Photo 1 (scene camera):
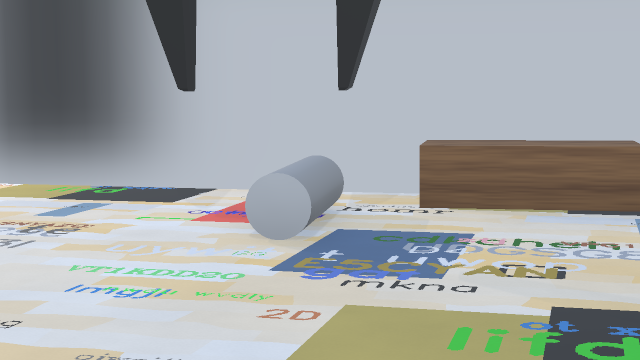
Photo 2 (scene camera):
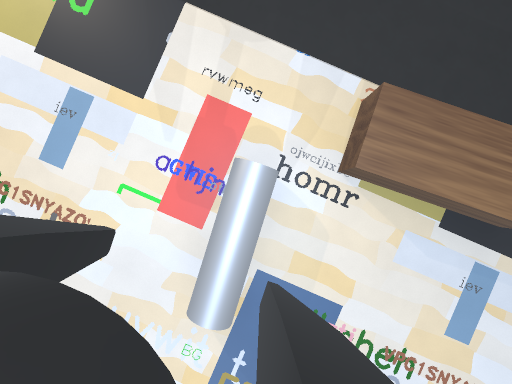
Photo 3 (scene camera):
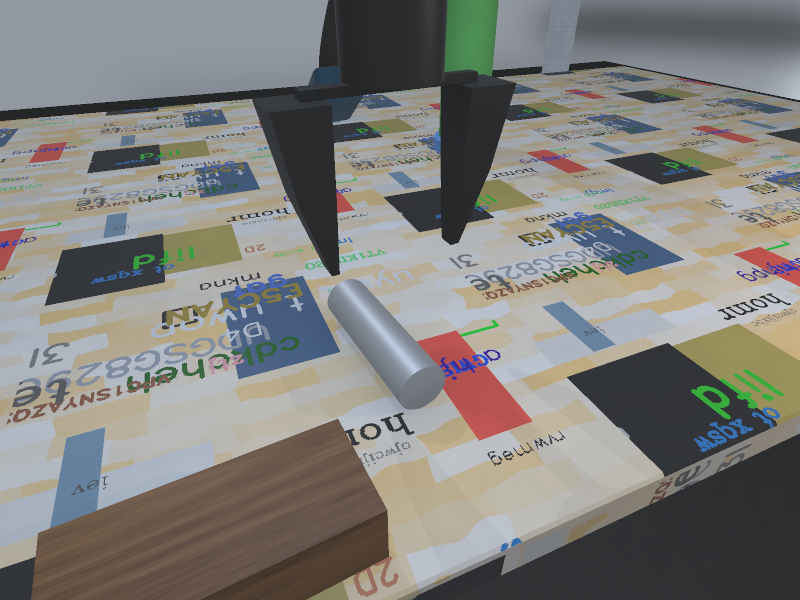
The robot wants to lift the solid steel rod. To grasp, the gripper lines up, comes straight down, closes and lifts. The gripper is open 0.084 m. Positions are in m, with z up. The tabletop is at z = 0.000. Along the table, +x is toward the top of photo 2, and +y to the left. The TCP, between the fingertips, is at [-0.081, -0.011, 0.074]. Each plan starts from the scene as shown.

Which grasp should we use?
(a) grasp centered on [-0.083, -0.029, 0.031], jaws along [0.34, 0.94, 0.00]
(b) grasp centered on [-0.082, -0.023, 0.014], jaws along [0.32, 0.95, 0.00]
(b)
